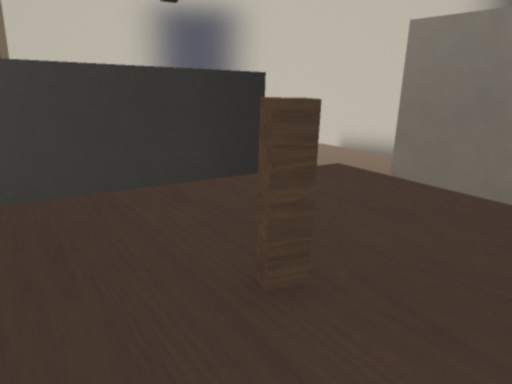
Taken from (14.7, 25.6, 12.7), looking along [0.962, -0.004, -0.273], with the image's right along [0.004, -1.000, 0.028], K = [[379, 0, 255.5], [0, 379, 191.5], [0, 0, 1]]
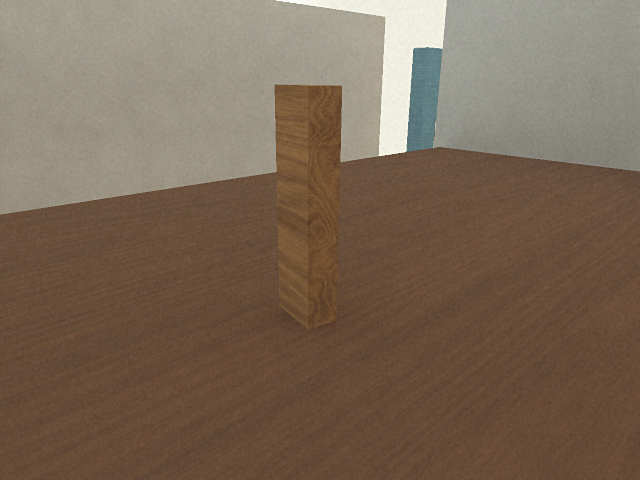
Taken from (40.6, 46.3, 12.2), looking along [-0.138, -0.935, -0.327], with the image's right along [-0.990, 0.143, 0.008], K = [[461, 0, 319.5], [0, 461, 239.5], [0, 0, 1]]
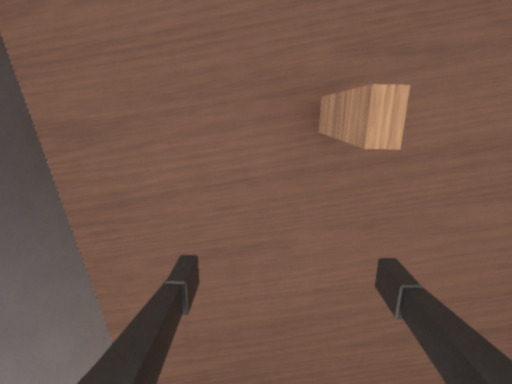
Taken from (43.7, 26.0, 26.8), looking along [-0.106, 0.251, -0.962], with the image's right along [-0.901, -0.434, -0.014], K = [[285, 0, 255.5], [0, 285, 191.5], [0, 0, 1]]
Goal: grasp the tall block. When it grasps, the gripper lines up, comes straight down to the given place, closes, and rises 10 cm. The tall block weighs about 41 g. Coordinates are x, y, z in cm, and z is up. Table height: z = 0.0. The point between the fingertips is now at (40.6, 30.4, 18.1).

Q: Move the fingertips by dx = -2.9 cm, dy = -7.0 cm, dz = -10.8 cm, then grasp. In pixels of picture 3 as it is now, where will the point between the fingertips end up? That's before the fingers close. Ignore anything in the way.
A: (361, 116)

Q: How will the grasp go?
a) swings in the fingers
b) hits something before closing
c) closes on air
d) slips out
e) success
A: e

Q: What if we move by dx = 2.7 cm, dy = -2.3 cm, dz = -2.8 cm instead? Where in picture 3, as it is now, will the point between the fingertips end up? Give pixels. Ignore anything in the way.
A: (248, 164)

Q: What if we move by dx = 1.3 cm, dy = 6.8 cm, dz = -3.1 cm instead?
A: (196, 334)

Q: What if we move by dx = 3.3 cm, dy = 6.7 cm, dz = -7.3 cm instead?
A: (182, 273)
